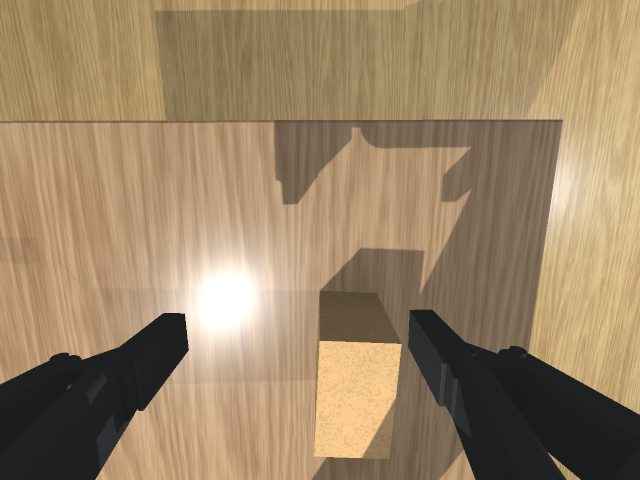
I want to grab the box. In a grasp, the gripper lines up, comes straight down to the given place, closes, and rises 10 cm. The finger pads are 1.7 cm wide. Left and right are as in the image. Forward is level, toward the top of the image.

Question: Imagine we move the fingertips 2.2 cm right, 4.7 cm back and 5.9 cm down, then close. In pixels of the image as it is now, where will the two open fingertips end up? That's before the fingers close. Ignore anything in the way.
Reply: (265, 353) and (411, 351)

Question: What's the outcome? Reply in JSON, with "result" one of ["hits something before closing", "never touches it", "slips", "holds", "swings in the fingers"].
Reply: {"result": "holds"}
